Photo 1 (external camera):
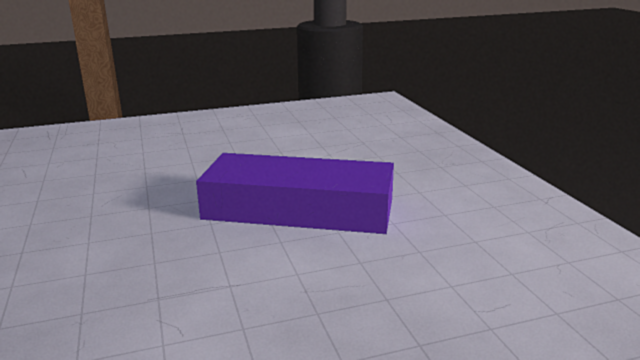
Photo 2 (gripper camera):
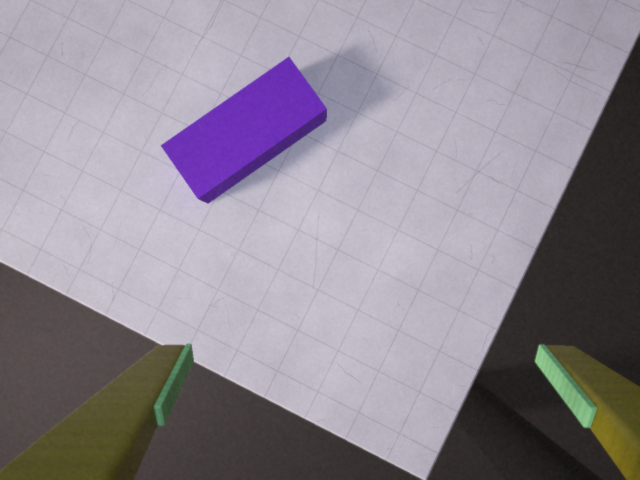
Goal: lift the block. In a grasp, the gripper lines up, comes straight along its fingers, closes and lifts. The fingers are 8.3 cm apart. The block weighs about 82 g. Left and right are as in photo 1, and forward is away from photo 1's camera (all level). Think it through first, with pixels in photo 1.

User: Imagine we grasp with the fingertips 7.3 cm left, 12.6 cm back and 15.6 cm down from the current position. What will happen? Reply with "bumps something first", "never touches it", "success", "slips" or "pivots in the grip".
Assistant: Open fingertips: [180, 173] and [274, 221]
Their height above the table: 1.3 cm
Way in: clear.
The fingers overlap it by 1.1 cm from their tips.
They meet a corner or a slope.
That's too steep for friction to hold.
Answer: slips
